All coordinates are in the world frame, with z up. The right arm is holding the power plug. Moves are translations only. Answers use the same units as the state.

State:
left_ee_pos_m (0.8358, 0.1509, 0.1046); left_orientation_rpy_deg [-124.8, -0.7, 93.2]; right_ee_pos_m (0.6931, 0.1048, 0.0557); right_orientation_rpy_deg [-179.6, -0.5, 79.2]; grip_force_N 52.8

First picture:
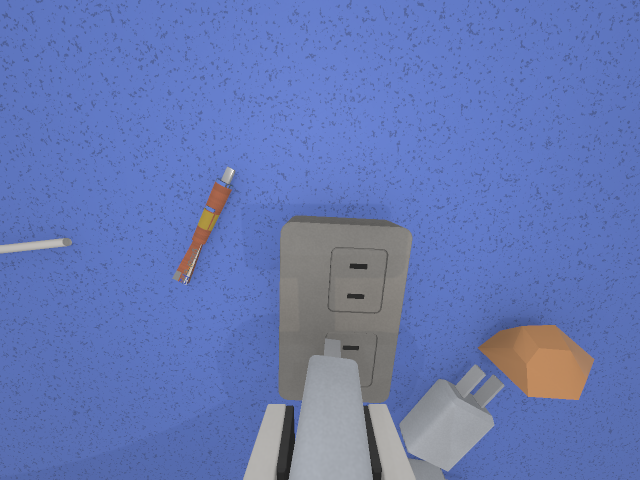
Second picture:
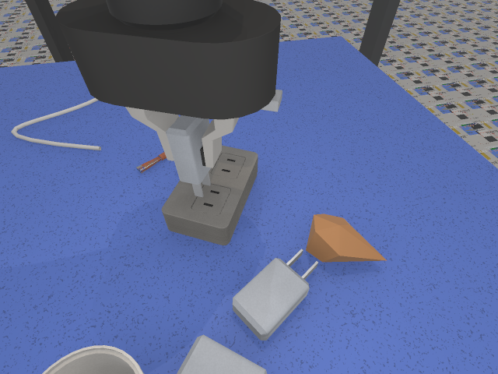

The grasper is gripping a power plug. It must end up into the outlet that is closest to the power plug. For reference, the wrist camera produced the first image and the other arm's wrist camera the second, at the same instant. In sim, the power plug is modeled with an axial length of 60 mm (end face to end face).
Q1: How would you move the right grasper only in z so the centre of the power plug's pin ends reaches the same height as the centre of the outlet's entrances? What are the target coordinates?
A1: (0.6931, 0.1048, 0.0542)
